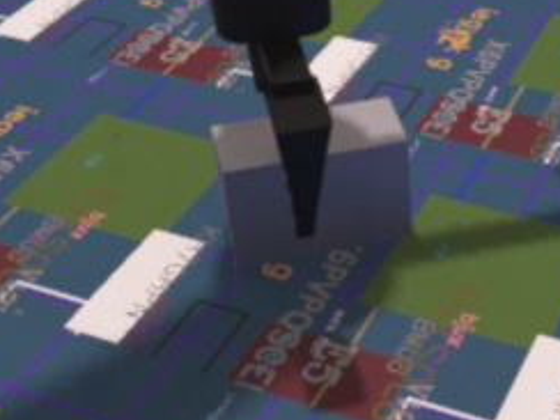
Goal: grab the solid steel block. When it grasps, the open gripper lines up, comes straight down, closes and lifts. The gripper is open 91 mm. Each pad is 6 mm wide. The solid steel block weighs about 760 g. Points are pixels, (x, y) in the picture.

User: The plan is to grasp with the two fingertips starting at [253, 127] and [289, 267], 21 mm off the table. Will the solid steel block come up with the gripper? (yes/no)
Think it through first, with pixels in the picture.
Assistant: Way in: clear.
The fingers overlap it by 25 mm from their tips.
Width at the pads: 30 mm
Once gripped, the pads press on it head-on.
Weight: about 760 g
Center of mass: [313, 182], 17 mm horizontally from the middle of where it's gripped
The pads can hold that.
Answer: yes
